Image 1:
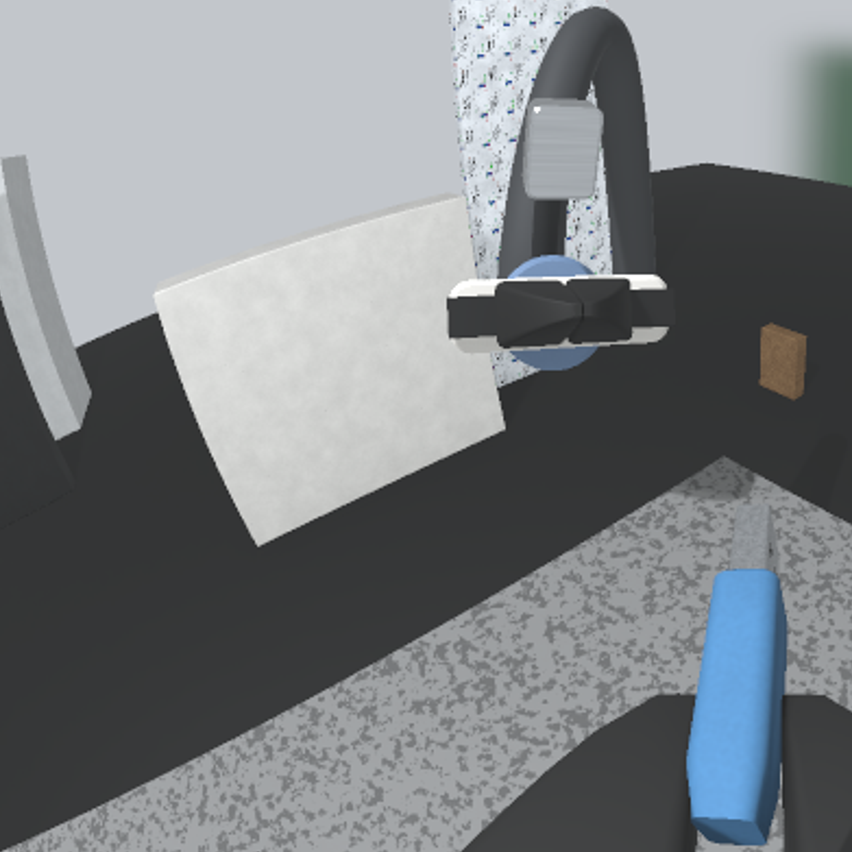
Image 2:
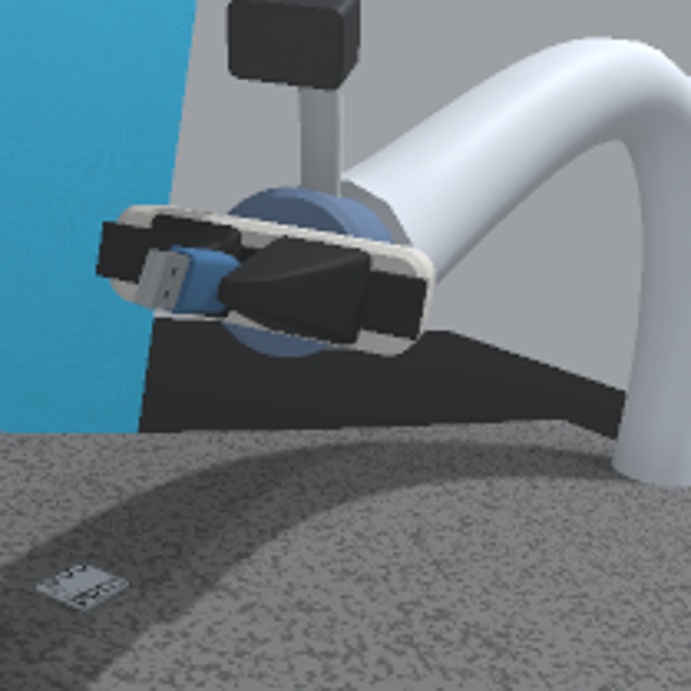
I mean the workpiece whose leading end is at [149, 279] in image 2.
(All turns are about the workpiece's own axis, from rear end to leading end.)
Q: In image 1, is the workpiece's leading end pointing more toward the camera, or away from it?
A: away
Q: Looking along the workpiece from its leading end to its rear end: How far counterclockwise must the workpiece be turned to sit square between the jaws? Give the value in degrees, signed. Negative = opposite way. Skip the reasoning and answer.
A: 9
